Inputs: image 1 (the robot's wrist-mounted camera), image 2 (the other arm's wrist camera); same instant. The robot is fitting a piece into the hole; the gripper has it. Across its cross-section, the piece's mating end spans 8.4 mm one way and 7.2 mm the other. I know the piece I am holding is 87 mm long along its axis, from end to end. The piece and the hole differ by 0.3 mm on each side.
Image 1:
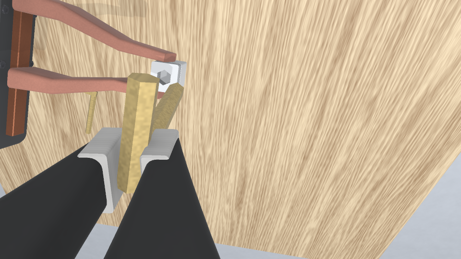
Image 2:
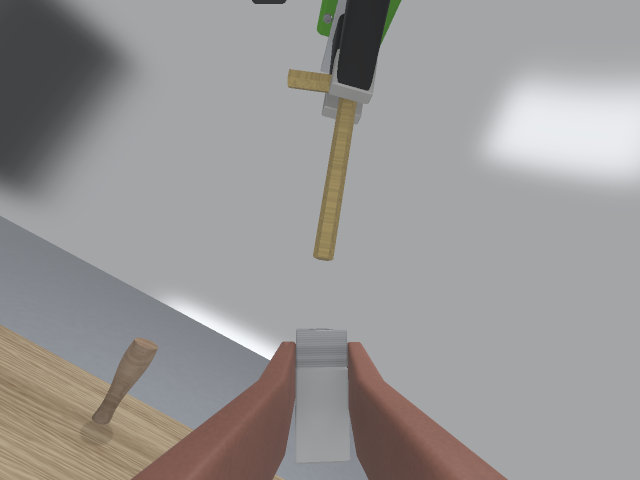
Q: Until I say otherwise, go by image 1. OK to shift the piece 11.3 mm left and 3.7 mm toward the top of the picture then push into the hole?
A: No. Tilt the piece's rear end 10° toward the top of the picture, pivoting on its leading end. Turn it 4° counterclockwise, as seen from its rear end. Then make that move, and slide it straight in.
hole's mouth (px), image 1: [163, 77]
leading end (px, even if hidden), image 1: [176, 89]
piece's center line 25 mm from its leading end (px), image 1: [167, 106]
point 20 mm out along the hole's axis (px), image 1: [156, 81]
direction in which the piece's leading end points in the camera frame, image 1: [0.01, -0.39, 0.92]
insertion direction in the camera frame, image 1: [0.00, -0.24, 0.97]
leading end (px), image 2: [322, 258]
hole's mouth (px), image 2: [320, 329]
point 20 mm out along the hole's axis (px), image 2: [319, 271]
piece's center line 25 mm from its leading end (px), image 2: [331, 201]
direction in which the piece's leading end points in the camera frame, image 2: [-0.16, 0.96, -0.24]
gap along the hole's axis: 26.6 mm
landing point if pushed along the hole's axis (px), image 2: [323, 327]
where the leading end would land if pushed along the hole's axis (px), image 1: [183, 84]
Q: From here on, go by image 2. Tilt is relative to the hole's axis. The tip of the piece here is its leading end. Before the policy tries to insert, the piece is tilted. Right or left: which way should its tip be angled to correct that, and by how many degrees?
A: Right, 9 degrees
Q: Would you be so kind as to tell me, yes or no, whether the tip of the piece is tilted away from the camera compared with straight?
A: No
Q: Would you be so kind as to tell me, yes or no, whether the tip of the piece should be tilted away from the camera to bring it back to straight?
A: Yes
